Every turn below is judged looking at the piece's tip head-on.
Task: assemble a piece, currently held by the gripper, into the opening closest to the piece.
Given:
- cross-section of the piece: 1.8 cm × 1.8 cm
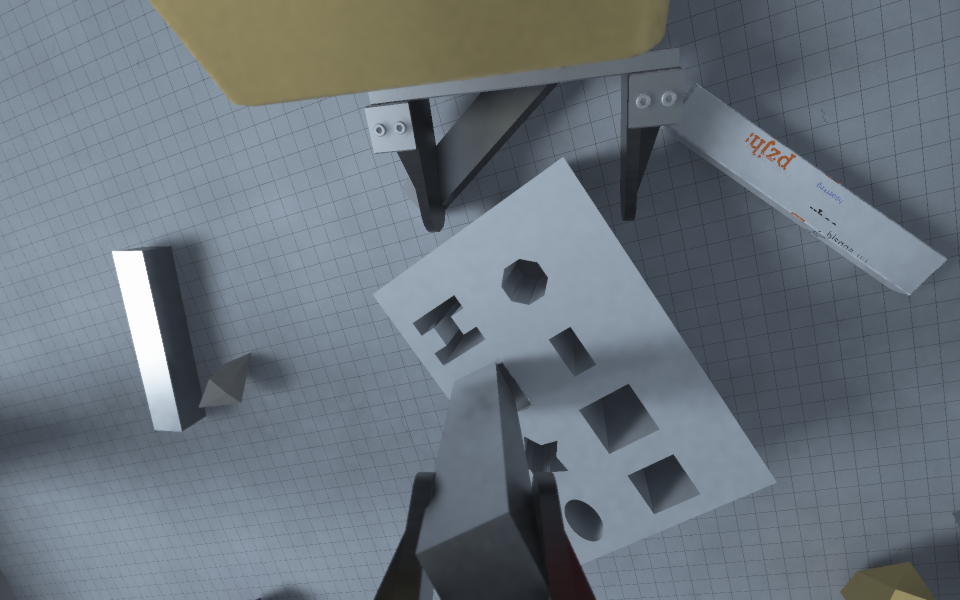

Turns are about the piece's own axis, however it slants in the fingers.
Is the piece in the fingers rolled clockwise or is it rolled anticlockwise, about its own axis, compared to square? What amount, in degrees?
Clockwise, 26°

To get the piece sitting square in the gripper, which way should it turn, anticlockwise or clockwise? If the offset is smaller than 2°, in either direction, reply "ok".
Anticlockwise
